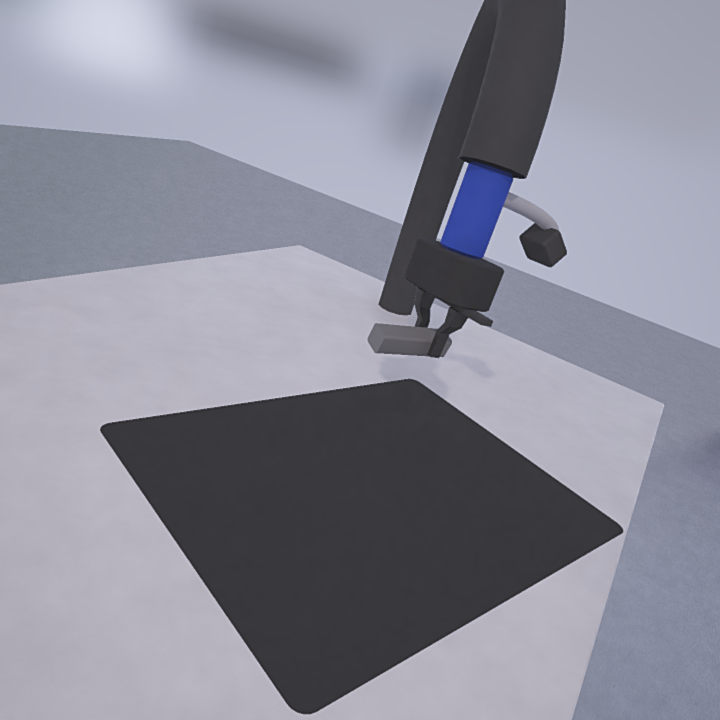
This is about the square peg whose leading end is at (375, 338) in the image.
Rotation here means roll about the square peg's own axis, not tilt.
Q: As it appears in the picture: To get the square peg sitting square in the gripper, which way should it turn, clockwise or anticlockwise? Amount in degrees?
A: anticlockwise, 16 degrees

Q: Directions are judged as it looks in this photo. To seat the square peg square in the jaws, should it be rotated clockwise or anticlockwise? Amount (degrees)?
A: anticlockwise, 16 degrees
